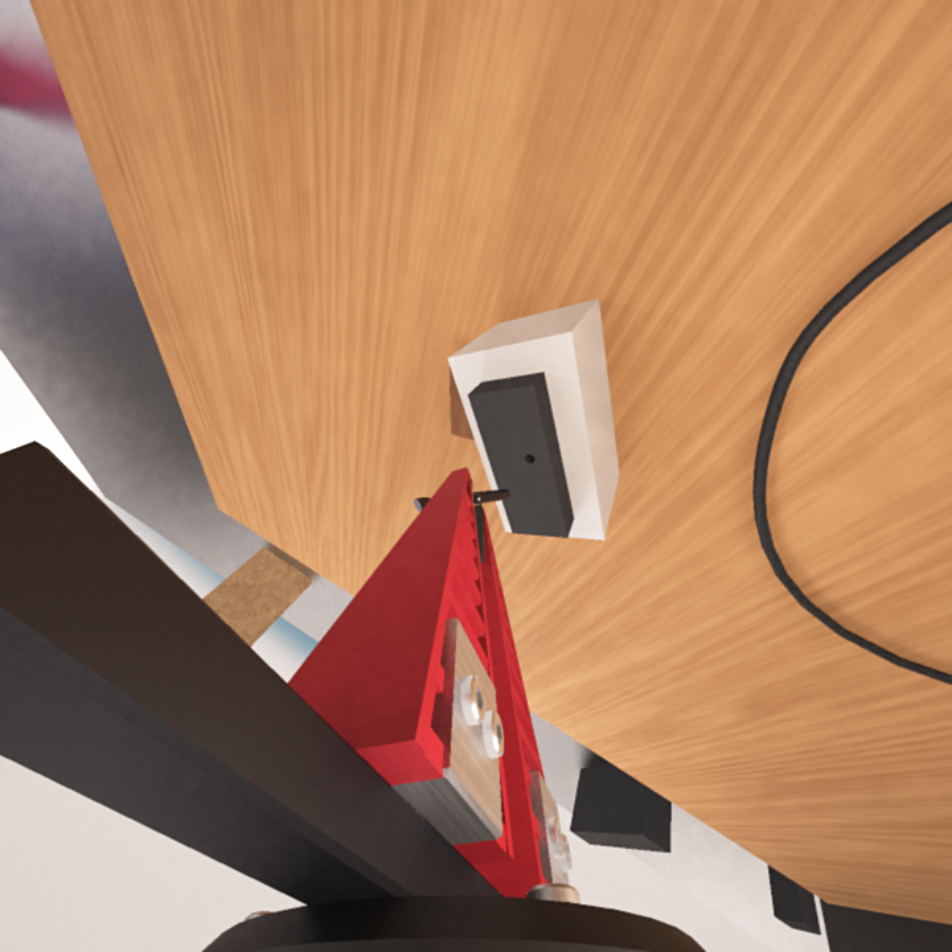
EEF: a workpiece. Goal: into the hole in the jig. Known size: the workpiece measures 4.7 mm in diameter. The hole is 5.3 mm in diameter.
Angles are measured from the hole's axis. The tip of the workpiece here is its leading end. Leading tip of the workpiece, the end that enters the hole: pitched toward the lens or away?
Away
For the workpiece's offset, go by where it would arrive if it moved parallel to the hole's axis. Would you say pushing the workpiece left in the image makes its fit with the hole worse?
Yes
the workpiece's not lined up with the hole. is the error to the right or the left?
to the left
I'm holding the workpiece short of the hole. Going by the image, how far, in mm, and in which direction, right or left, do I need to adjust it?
1.2 mm, right
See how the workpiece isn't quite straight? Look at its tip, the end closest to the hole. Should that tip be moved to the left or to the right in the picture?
Left
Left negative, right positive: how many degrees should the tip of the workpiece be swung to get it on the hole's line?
-22.2°
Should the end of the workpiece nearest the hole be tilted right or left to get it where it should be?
left
